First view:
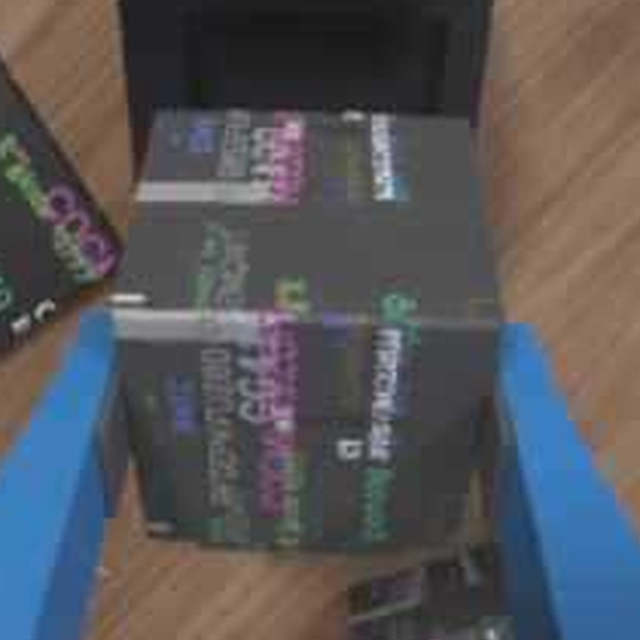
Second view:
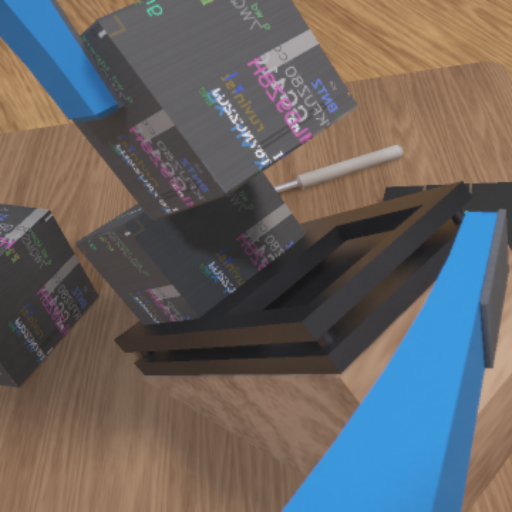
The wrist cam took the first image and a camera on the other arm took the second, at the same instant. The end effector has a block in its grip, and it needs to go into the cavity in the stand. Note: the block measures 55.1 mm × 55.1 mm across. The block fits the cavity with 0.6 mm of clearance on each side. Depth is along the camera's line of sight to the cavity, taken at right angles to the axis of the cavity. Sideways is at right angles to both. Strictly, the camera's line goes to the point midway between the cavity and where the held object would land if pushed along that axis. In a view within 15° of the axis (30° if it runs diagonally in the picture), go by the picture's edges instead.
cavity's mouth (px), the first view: (312, 125)
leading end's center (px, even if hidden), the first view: (309, 232)
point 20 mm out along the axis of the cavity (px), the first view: (311, 176)
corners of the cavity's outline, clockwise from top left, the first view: (179, 10), (450, 17), (427, 228), (192, 222)
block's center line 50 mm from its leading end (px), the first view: (304, 428)
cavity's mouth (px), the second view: (324, 259)
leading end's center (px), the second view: (256, 164)
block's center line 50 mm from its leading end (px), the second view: (156, 24)
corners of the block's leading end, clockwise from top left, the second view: (156, 220), (277, 141), (355, 108), (228, 194)
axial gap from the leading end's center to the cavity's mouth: 38.9 mm
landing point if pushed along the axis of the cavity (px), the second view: (324, 260)
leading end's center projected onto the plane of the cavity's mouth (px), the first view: (312, 124)

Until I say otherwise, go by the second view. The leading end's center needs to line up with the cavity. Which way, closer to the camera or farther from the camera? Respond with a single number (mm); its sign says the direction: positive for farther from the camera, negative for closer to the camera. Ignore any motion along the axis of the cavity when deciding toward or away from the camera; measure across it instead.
+0.1

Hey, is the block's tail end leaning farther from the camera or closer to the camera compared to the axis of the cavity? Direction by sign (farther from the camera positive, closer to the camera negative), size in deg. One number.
0

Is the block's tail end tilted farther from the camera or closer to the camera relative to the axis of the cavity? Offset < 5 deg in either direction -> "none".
none
